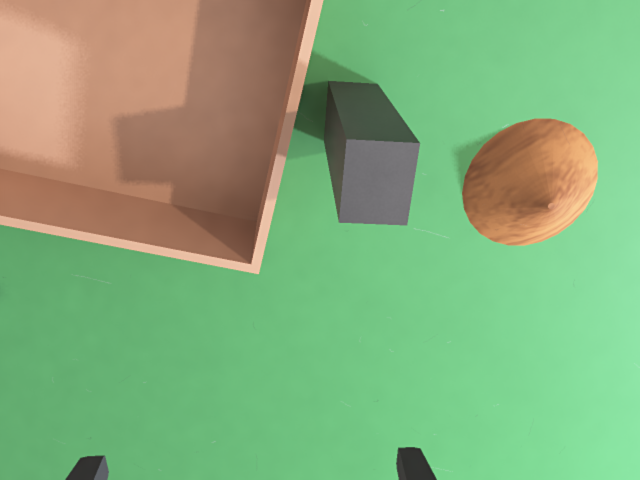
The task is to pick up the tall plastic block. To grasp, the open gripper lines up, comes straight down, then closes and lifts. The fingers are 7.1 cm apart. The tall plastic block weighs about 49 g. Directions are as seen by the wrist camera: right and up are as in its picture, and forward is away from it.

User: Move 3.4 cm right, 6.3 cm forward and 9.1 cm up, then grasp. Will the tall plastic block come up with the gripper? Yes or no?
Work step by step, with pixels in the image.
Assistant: Open fingertips: (271, 137) and (466, 137)
Their height above the table: 5.6 cm
Way in: clear.
The fingers overlap it by 3.3 cm from their tips.
Width at the pads: 2.2 cm
Once gripped, the pads press on it head-on.
Weight: about 49 g
Center of mass: (361, 141), 0.5 cm horizontally from the middle of where it's gripped
The pads can hold that.
Answer: Yes

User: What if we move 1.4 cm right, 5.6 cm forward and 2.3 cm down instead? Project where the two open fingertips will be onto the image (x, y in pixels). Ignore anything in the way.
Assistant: (211, 464) and (414, 458)

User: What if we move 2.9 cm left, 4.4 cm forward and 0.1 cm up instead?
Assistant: (69, 403) and (289, 398)
